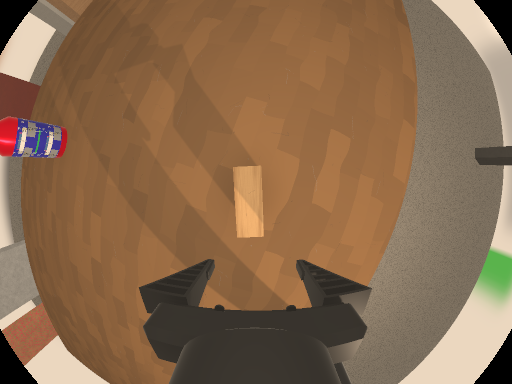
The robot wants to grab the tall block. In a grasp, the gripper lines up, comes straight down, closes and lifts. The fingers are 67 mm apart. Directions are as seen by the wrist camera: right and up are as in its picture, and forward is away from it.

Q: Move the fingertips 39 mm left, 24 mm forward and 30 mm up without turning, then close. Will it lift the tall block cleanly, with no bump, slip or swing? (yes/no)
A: no

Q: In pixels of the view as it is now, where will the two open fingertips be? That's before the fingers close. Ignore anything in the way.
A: [180, 221] and [249, 223]

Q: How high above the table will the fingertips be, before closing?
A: 54 mm
